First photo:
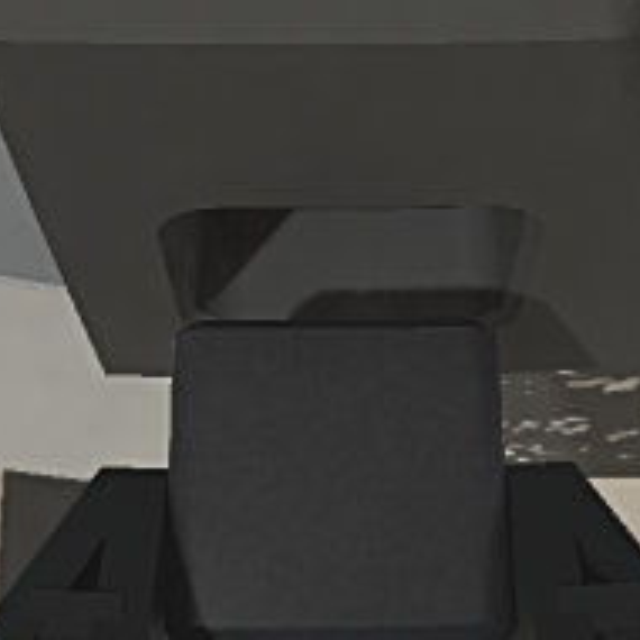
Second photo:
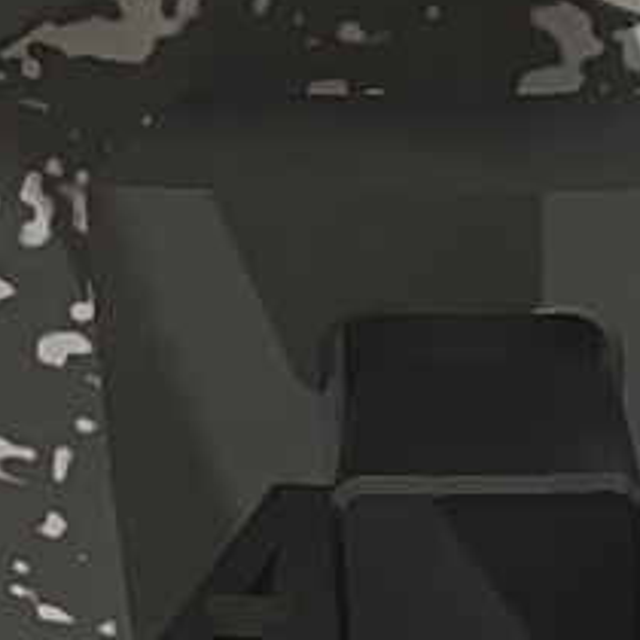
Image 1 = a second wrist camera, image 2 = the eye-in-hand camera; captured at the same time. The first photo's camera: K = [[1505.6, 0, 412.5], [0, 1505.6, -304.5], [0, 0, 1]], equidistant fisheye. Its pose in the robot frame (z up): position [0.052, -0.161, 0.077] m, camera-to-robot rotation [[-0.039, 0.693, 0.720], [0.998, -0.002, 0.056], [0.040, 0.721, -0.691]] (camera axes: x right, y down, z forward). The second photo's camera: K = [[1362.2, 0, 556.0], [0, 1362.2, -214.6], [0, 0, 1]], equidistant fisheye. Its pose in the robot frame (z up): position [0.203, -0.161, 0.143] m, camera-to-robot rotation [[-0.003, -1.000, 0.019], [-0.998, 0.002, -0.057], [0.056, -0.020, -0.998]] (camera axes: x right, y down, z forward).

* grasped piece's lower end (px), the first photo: (335, 366)
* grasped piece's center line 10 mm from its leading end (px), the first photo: (338, 507)
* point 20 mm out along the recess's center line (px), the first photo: (357, 561)
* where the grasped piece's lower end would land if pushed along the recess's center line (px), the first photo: (333, 282)
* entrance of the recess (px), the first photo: (350, 280)
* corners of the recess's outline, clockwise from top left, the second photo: (329, 318), (611, 316), (609, 552), (342, 555)
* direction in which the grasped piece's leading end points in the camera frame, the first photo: [-0.04, -0.72, 0.69]
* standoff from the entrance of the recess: 6.2 mm
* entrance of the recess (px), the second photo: (473, 442)
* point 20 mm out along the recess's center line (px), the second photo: (473, 565)
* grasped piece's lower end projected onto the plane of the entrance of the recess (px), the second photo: (486, 439)
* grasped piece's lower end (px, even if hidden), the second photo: (487, 473)
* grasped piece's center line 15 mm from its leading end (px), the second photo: (490, 569)
